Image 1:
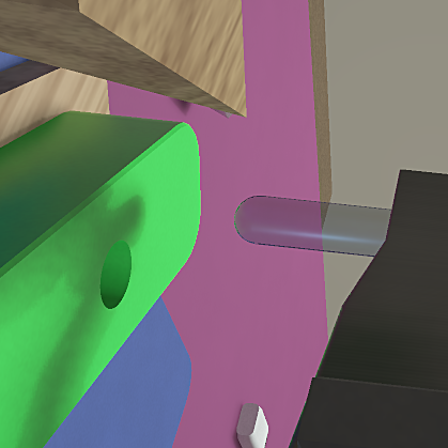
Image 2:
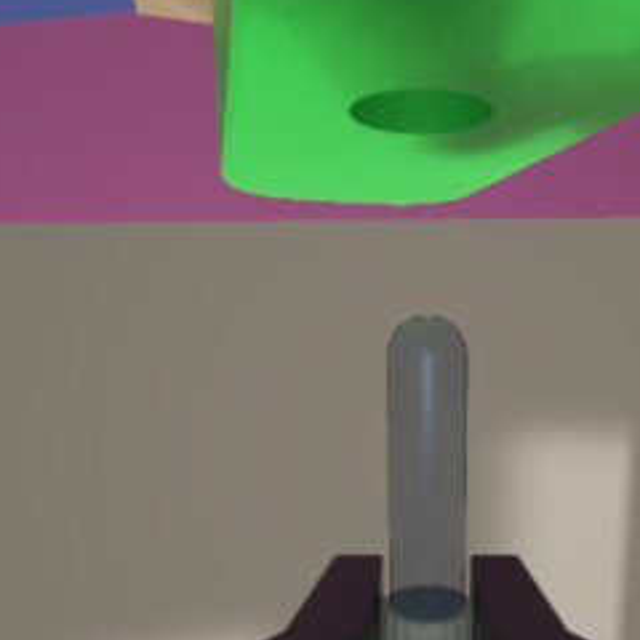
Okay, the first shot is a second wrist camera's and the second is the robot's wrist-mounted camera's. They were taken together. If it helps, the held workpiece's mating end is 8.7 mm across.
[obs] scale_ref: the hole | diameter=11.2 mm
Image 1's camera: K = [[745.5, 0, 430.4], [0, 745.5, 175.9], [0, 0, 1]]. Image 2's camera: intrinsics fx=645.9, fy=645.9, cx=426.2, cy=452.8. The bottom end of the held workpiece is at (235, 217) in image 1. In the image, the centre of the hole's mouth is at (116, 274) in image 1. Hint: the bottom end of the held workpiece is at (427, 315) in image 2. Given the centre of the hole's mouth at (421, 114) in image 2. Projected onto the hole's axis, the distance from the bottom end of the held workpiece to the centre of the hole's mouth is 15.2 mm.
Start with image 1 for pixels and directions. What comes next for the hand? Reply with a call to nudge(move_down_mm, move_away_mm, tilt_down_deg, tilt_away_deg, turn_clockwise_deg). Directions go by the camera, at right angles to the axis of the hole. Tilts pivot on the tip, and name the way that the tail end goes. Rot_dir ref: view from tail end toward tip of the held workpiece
nudge(11.8, -10.2, 0, 0, 0)
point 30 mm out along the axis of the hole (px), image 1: (298, 294)
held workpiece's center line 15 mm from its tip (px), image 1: (318, 226)
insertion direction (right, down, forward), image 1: [-0.99, -0.10, 0.02]
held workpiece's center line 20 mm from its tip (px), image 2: (427, 498)
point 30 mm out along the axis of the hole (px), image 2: (421, 489)
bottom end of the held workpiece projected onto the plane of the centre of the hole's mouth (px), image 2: (427, 162)
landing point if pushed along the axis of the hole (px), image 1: (151, 208)
